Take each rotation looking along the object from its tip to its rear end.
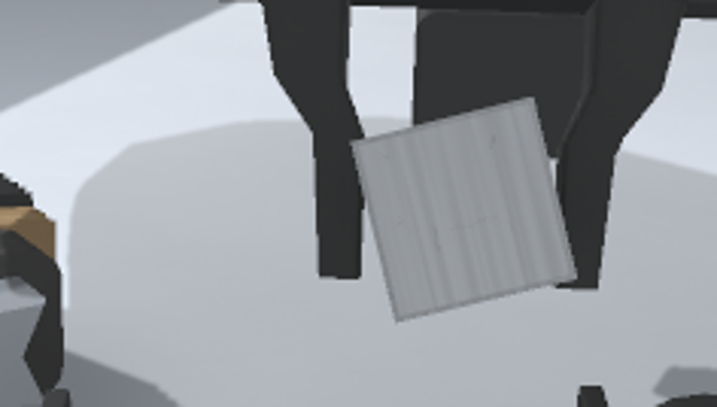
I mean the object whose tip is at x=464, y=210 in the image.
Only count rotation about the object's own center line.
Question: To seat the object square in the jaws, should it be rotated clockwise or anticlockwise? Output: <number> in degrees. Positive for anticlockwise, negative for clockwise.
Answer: -16
